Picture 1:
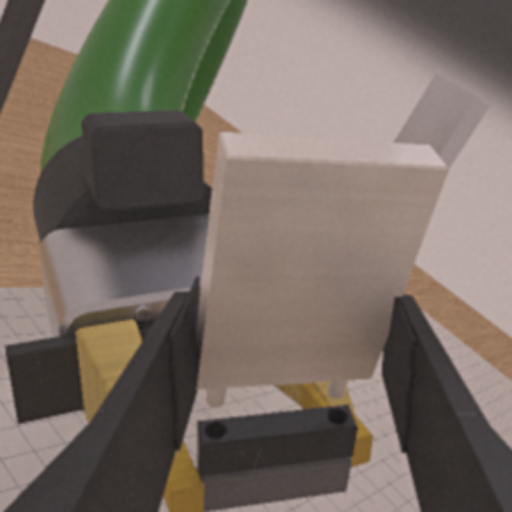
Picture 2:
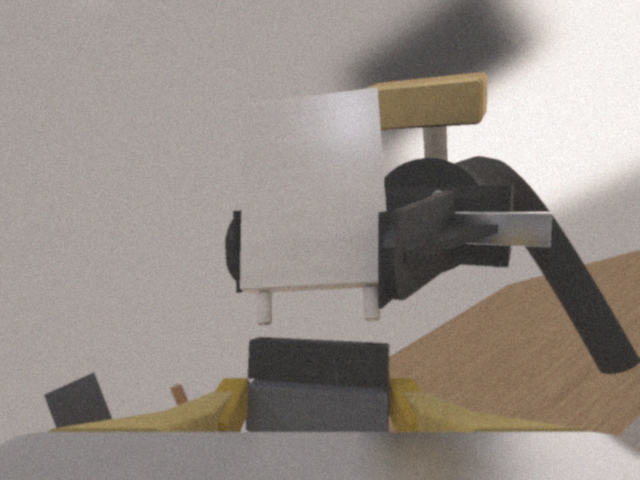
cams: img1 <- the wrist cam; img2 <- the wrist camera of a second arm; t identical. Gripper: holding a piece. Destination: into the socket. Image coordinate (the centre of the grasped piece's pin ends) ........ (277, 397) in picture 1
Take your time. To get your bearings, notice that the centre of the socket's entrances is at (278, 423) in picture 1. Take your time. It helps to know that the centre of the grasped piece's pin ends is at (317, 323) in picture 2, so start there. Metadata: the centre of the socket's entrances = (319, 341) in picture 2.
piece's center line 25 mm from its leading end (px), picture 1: (297, 315)
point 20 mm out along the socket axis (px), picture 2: (321, 263)
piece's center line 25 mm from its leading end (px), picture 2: (314, 227)
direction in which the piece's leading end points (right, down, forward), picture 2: [0.03, 0.97, -0.24]
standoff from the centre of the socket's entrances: 4.8 mm
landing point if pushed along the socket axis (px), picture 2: (316, 342)
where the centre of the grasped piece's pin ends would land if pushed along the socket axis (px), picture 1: (275, 413)
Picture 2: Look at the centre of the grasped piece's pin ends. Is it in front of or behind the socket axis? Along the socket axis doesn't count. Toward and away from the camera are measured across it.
in front
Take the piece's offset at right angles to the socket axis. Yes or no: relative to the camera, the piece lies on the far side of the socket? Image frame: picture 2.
No
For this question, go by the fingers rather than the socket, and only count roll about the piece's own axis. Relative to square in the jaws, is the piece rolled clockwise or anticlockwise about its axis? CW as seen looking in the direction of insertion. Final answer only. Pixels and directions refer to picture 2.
anticlockwise
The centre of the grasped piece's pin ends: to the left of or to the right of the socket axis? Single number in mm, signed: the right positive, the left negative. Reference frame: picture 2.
-0.7
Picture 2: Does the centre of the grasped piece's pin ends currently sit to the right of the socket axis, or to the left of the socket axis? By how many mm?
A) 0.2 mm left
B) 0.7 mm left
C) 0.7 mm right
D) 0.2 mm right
B
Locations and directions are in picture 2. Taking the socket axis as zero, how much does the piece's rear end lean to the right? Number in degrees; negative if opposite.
-3
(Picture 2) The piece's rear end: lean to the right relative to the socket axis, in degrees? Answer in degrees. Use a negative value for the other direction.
-3
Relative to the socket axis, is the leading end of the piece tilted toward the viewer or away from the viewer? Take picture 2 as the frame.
toward
